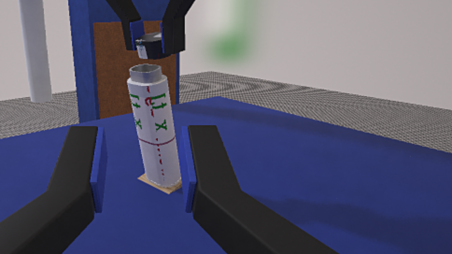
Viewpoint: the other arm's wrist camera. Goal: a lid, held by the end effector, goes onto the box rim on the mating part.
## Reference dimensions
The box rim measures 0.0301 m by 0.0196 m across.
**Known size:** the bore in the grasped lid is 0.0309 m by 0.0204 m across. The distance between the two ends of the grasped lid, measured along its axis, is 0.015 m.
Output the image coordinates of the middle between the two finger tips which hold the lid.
(154, 50)

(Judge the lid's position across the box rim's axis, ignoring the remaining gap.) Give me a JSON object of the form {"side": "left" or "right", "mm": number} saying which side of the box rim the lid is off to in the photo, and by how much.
{"side": "right", "mm": 12.3}

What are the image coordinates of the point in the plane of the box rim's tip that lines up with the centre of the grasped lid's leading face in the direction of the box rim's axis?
(158, 63)

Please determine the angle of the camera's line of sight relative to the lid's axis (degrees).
74

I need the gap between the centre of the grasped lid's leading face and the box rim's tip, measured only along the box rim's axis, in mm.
7.9

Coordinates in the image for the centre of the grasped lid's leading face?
(157, 54)

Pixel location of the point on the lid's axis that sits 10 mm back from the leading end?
(154, 43)

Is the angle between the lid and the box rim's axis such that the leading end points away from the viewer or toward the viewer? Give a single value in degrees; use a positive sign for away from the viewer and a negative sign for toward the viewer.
2

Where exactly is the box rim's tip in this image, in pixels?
(144, 68)

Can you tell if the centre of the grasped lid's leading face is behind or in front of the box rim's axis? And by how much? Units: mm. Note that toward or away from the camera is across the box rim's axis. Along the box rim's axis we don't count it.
Can't tell exactly from this view: probably between 0.0 mm and 13.0 mm behind. A closer look or another angle would help.

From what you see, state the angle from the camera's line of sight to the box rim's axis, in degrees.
74

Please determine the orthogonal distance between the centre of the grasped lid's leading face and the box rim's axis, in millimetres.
15.0

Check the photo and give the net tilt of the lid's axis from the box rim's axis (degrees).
4
